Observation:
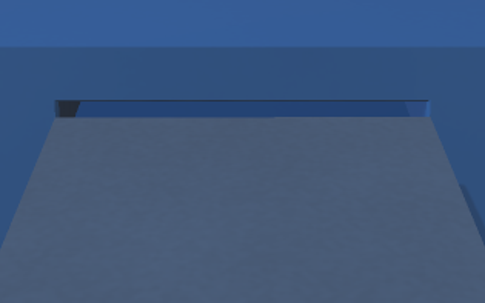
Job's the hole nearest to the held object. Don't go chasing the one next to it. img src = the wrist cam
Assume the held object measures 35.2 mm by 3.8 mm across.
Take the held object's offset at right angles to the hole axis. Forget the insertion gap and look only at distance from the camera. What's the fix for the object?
Move it away from the camera.
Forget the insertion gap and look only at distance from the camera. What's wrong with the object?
Too close to the camera.
